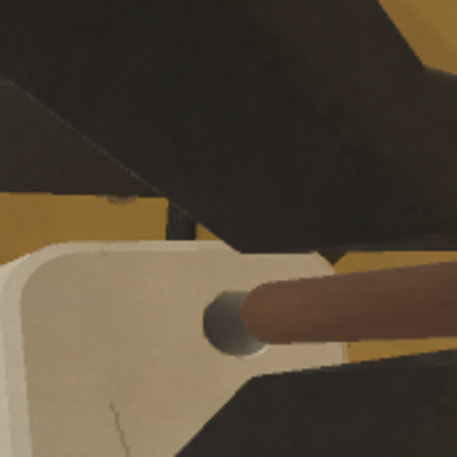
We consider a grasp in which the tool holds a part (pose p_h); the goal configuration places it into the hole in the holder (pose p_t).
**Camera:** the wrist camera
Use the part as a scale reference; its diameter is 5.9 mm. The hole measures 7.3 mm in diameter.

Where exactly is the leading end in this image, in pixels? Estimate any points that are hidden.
(271, 313)
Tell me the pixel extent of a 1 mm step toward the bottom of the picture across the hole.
9.1
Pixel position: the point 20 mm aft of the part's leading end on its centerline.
(376, 305)
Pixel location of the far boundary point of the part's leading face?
(295, 308)
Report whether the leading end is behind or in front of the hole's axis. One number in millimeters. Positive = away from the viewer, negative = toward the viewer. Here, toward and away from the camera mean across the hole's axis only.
-7
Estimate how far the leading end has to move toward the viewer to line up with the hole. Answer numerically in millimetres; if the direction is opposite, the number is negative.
-7
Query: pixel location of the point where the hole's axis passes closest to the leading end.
(341, 300)
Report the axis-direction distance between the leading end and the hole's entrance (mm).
24 mm
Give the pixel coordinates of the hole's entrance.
(240, 323)
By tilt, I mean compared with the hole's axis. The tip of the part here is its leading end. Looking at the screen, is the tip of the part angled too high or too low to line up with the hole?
Too high
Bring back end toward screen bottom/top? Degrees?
Toward screen top, 4°
